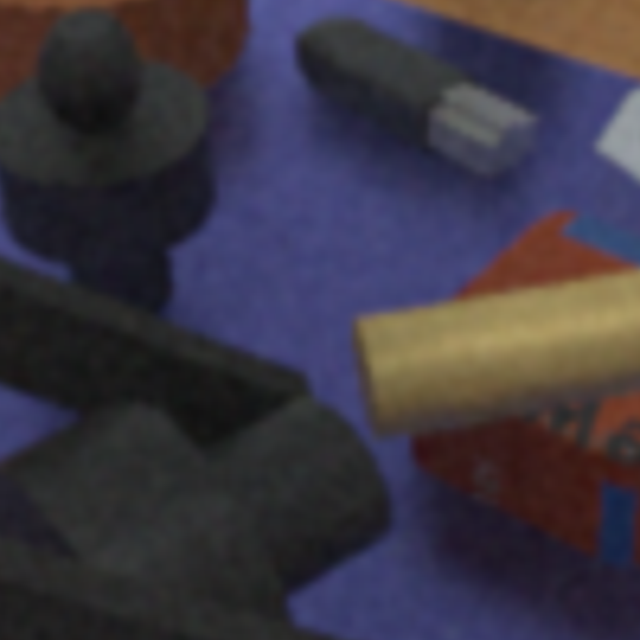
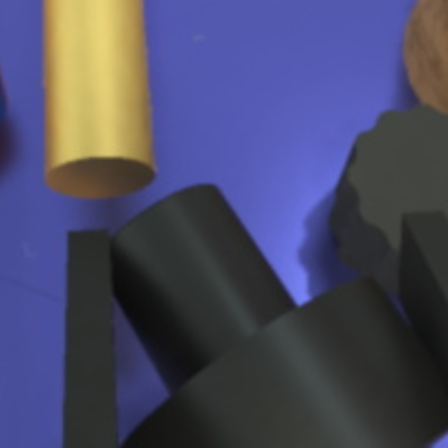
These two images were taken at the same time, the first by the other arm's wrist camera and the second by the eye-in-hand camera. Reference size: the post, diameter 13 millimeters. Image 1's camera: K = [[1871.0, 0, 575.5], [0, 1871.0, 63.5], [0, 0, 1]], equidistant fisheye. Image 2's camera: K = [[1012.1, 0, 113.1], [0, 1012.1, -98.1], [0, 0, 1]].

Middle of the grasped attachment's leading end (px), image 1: (341, 469)
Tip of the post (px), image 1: (364, 379)
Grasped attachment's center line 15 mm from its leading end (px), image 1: (225, 536)
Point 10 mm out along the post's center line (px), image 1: (270, 395)
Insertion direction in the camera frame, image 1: [0.96, -0.14, 0.25]
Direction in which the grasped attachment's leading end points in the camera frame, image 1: [0.72, -0.35, 0.60]
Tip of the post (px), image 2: (100, 178)
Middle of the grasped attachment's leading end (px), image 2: (158, 226)
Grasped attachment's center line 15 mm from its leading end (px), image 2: (228, 340)
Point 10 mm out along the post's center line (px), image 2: (104, 264)
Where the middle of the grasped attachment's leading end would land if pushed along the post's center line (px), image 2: (155, 193)
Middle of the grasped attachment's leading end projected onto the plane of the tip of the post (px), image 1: (380, 462)

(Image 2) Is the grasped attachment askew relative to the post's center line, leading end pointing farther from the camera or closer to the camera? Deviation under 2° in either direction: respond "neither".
neither

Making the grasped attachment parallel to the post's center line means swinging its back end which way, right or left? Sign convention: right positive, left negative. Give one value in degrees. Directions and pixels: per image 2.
-27.4

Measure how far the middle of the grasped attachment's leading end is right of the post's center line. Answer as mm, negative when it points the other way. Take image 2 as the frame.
+6.5

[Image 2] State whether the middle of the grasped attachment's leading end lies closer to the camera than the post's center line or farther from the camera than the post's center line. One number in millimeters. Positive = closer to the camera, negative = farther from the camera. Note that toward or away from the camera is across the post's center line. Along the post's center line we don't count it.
-5.9

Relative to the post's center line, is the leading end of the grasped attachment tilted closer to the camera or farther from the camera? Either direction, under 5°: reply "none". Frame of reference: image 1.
Farther

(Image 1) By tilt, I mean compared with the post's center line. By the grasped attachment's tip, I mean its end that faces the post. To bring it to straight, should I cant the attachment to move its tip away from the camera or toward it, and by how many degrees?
Tip toward the camera, 21.1°

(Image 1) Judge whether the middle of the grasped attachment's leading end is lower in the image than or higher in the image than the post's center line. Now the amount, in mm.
8.8 mm lower
